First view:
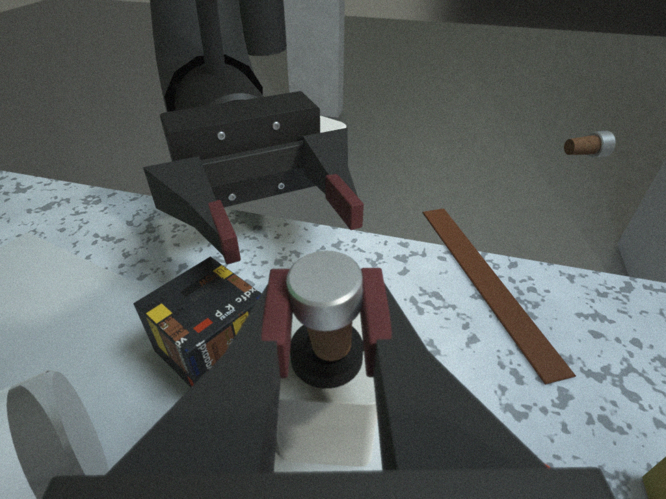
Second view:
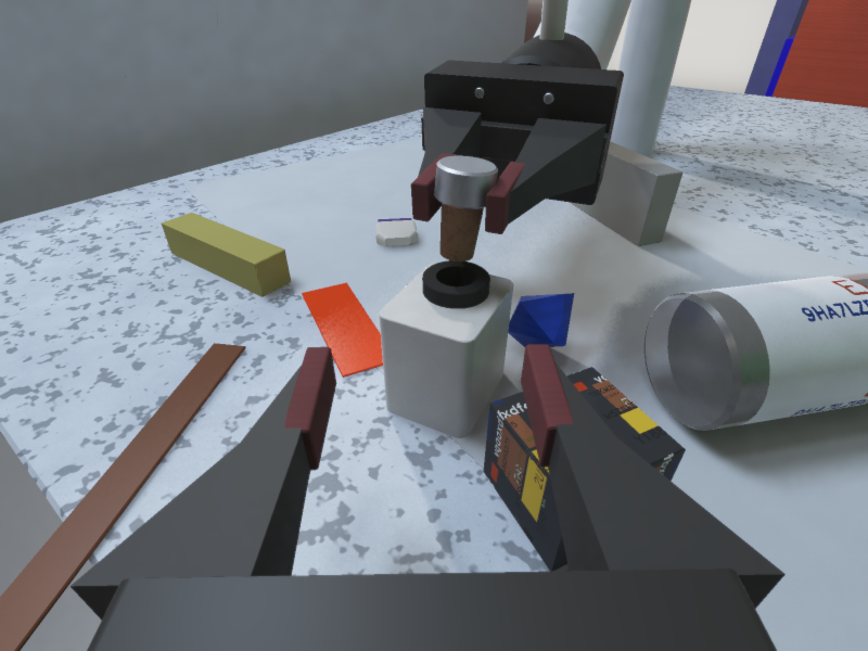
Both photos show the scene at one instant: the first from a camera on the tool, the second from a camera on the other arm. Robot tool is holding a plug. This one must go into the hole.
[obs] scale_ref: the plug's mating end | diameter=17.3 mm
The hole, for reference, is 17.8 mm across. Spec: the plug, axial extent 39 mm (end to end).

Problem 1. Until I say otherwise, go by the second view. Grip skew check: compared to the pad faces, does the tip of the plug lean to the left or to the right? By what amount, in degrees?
Left, 4°
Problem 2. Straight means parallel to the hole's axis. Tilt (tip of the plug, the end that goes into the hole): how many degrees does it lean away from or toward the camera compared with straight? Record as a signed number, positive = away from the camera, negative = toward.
-2°
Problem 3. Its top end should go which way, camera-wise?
Toward the camera.
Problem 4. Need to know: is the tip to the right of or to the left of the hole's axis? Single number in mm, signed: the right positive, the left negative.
-0.2
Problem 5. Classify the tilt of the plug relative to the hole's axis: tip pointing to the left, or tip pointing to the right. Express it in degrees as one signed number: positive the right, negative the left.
-5
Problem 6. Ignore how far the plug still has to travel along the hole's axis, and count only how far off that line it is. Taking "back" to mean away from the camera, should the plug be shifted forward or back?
forward
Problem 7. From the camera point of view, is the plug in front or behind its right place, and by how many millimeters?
Behind, 5.5 mm
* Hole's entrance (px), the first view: (326, 345)
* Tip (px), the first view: (331, 343)
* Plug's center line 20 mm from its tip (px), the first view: (328, 311)
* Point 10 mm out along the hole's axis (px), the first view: (326, 329)
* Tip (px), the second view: (456, 253)
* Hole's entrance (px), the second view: (456, 276)
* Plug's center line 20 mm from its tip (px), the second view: (462, 210)
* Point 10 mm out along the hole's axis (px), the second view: (457, 255)
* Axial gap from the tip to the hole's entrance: 8.0 mm
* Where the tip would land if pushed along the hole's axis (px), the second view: (456, 270)
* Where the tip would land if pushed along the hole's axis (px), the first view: (331, 356)
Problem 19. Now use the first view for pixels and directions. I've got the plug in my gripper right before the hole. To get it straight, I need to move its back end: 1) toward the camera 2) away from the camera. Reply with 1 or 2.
2
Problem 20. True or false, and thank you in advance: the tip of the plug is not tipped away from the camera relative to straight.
False
